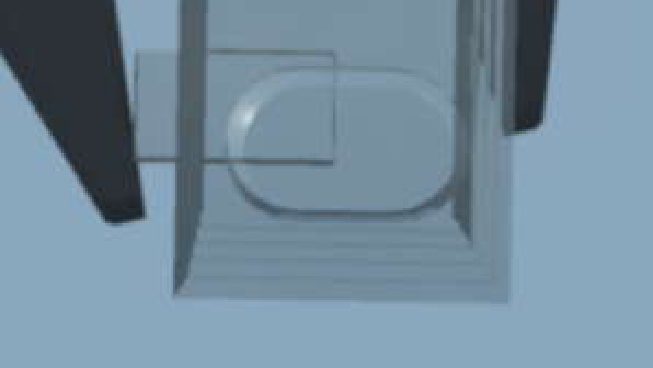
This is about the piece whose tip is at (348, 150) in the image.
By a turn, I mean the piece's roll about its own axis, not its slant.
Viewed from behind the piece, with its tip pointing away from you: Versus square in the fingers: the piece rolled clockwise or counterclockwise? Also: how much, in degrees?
counterclockwise, 14°
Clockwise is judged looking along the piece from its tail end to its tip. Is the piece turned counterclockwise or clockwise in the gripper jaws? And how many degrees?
counterclockwise, 14°
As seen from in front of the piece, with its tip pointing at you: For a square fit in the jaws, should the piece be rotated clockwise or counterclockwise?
counterclockwise
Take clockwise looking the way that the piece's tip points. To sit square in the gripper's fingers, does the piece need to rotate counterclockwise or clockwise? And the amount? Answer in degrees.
clockwise, 14°
